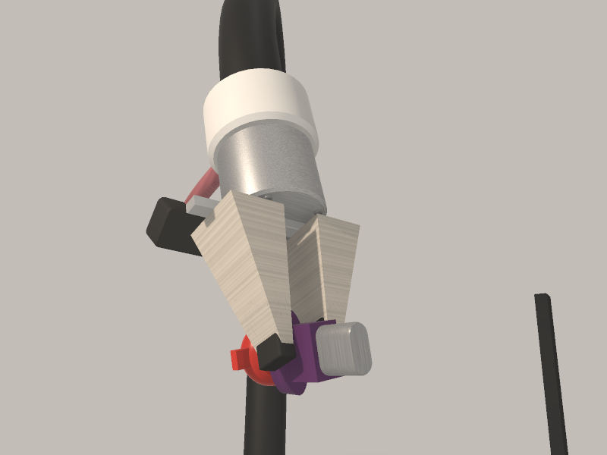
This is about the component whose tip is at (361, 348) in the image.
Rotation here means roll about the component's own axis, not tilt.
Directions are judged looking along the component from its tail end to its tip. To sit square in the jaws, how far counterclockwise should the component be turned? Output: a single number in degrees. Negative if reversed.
13
